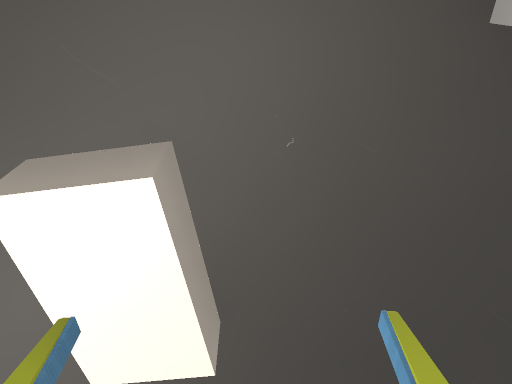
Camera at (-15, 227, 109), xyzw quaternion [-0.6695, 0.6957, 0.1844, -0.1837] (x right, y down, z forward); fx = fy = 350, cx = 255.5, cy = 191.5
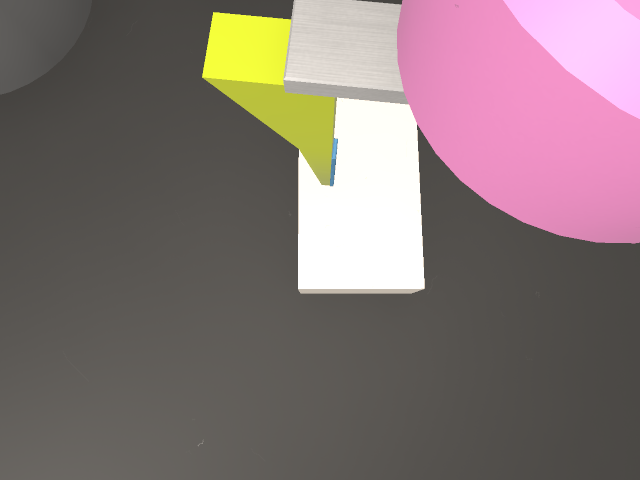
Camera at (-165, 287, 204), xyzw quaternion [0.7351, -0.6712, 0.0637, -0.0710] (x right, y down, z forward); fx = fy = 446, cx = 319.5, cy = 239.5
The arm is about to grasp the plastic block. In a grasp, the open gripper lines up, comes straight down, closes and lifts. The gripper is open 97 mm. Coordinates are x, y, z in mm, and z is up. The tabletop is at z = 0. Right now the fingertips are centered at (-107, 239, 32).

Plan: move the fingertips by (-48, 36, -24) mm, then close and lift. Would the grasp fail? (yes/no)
yes
